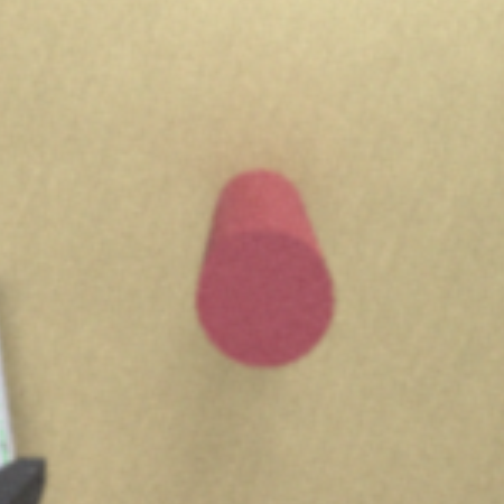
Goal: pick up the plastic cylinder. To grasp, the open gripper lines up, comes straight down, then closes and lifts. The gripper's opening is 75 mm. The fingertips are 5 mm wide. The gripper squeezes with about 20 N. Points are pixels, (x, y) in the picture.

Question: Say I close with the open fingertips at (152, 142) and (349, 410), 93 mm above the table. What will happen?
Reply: It's held firmly, and lifts cleanly.
